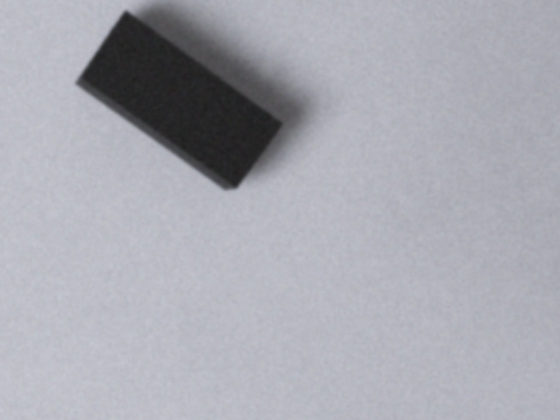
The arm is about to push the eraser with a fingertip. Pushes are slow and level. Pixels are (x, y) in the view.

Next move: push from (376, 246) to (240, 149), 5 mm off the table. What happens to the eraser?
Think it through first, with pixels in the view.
In the view, it goes mostly left.
The center of mass is at (176, 103).
The push's line passes through the center of mass.
Pushing left, through the center of mass, slides it with almost no turn.
Answer: It slides along with almost no turn.
